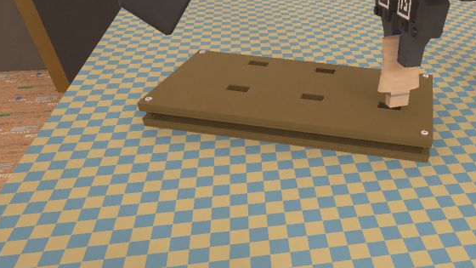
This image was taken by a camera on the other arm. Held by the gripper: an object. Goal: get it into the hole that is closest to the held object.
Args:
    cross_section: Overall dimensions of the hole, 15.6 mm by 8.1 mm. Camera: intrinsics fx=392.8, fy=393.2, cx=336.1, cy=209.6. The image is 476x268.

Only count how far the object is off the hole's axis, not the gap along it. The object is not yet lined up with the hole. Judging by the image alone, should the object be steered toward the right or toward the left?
Toward the left
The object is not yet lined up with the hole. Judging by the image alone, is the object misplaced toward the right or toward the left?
Toward the right
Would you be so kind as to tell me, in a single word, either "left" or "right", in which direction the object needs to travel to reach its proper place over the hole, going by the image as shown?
left
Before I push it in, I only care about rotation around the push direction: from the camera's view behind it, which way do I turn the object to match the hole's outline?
Clockwise
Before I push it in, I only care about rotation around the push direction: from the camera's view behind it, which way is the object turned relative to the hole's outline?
Counterclockwise
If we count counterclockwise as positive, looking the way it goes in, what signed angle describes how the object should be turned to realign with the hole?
-30.7°
